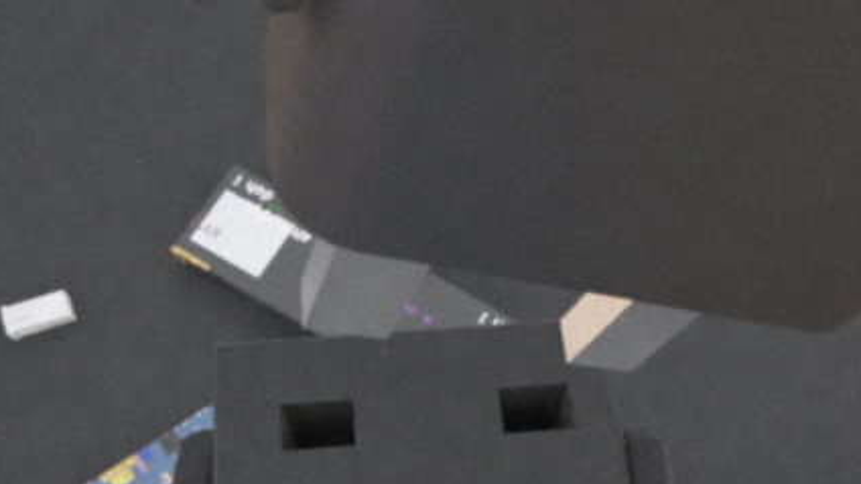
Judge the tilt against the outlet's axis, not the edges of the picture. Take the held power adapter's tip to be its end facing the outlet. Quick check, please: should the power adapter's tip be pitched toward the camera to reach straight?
No

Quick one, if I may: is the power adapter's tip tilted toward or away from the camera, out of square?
Toward

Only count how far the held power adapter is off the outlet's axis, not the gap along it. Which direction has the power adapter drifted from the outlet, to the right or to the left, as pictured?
It has drifted to the right.

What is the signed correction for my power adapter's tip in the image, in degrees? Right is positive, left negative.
21°

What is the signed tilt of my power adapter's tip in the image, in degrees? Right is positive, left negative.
-21°

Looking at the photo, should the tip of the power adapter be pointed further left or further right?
It should be pointed further right.
